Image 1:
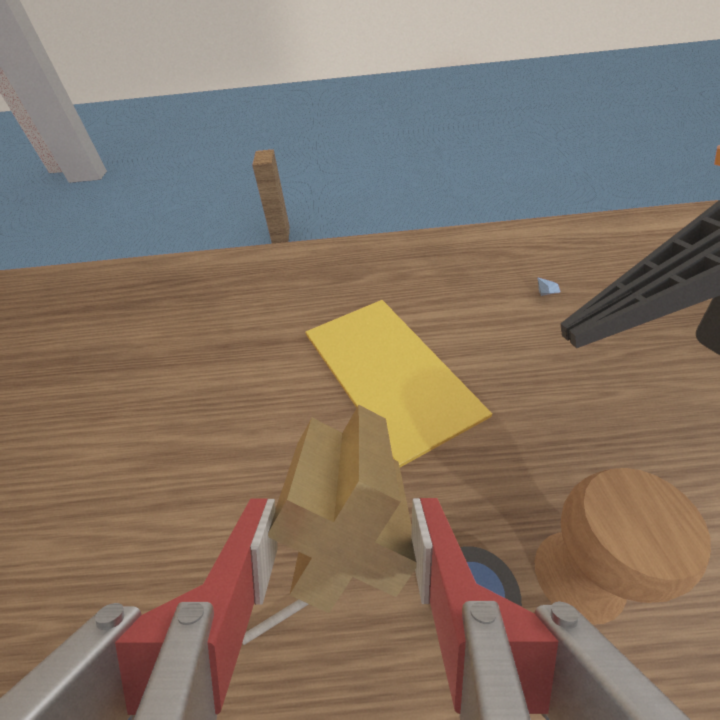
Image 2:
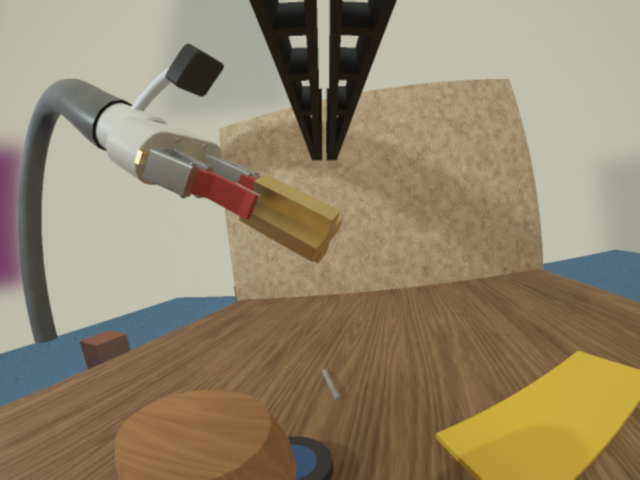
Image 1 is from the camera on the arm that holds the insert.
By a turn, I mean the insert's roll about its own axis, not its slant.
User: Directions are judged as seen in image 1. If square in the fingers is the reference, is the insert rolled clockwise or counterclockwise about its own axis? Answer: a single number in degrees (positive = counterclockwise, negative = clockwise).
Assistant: -29
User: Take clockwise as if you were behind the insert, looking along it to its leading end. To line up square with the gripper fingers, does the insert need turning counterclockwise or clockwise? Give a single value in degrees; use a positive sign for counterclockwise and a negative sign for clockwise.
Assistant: 29
